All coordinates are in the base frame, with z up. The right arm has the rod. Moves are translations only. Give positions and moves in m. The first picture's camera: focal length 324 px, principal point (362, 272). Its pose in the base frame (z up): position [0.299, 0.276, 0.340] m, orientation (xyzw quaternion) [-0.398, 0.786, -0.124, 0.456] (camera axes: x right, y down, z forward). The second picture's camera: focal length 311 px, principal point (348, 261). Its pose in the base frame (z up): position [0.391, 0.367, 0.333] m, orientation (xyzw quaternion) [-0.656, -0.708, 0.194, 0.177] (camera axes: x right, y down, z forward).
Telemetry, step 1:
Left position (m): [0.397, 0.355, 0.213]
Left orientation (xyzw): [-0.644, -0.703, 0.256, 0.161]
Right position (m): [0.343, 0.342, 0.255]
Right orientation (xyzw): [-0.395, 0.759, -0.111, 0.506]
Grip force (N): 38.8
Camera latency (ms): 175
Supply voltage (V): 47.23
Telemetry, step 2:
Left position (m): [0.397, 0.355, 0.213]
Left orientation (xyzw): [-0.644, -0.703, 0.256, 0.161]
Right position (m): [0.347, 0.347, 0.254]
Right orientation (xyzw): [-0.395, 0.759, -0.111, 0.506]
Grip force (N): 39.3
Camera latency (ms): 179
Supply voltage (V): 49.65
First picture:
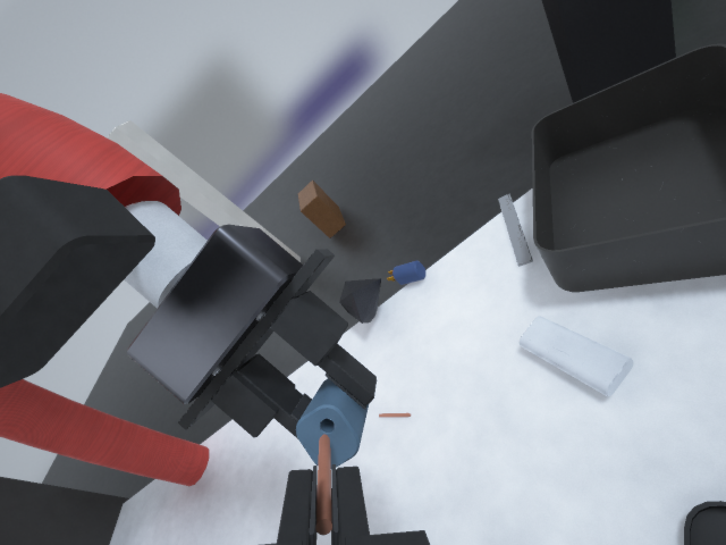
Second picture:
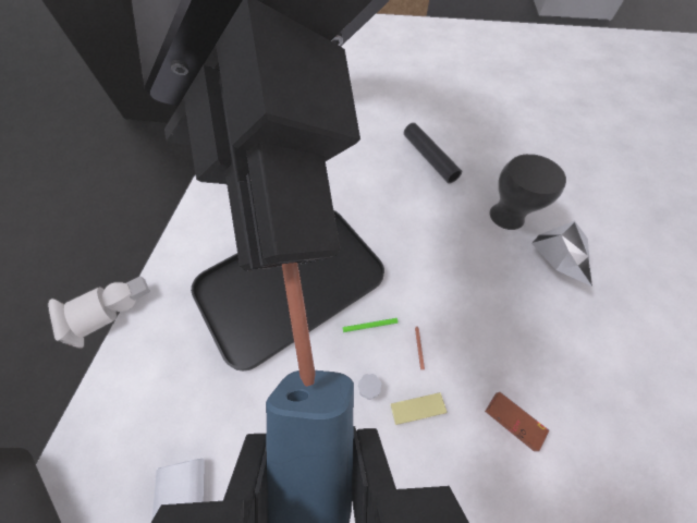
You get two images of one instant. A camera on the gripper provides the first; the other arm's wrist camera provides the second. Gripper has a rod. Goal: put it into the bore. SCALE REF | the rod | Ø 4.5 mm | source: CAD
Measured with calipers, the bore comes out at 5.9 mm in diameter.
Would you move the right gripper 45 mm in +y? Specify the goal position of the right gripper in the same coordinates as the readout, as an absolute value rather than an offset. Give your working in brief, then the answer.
Now at [0.347, 0.347, 0.254]
Move by [0.000, 0.045, 0.000]
x: 0.347 + 0.000 = 0.347
y: 0.347 + 0.045 = 0.392
z: 0.254 + 0.000 = 0.254
Final answer: [0.347, 0.392, 0.254]

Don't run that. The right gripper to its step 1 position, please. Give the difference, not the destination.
[-0.004, -0.005, 0.001]

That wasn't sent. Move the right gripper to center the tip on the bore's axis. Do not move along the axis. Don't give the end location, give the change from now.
[0.001, -0.003, 0.002]

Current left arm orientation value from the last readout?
[-0.644, -0.703, 0.256, 0.161]
